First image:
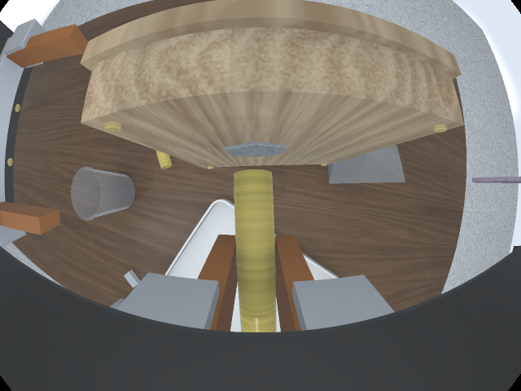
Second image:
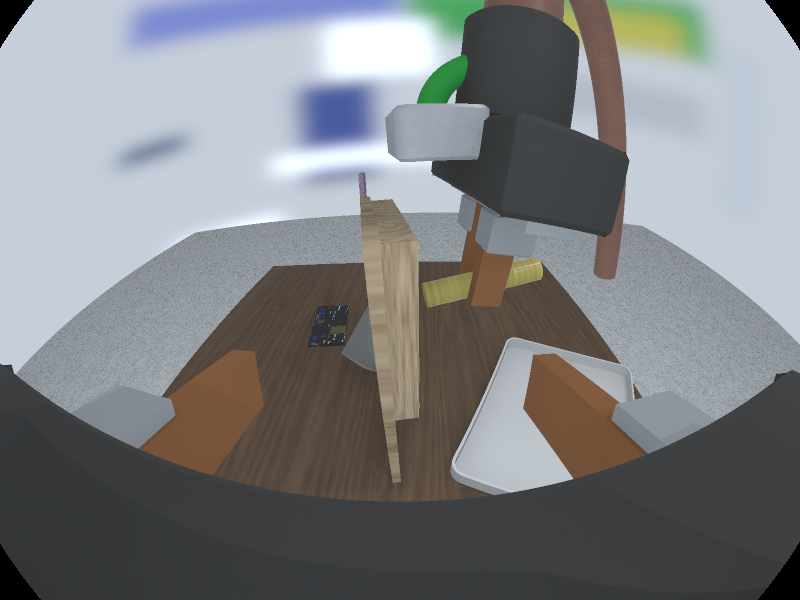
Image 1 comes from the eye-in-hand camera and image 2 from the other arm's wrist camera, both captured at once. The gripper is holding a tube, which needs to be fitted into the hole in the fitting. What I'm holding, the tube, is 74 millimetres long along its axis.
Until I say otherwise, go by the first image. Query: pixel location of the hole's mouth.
(255, 151)
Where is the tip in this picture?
(252, 173)
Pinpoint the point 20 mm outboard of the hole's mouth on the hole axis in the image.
(257, 202)
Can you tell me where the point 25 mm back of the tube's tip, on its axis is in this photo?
(255, 241)
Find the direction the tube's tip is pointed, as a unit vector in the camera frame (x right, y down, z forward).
[-0.03, -0.99, 0.11]
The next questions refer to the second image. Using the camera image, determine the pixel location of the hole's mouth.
(408, 300)
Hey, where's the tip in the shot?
(424, 295)
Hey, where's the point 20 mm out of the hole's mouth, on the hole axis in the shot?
(442, 297)
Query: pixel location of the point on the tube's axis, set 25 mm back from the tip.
(465, 285)
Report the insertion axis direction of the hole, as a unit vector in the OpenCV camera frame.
[-0.99, 0.10, -0.10]
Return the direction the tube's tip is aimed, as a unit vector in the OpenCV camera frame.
[-0.97, 0.23, -0.02]
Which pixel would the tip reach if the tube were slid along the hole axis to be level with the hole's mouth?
(409, 297)
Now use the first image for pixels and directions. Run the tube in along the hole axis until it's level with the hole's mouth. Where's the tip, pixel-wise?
(252, 150)
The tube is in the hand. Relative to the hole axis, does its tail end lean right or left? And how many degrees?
0°
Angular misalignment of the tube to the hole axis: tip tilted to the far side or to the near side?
Far side
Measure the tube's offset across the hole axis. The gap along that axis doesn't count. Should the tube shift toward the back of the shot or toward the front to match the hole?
Toward the back
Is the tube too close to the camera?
Yes.
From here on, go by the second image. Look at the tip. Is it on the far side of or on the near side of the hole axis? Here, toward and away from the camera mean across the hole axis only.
Near side
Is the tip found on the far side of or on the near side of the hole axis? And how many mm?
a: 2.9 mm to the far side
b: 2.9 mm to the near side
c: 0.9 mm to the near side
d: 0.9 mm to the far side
b
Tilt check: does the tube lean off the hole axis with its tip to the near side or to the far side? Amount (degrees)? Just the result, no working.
4° to the far side
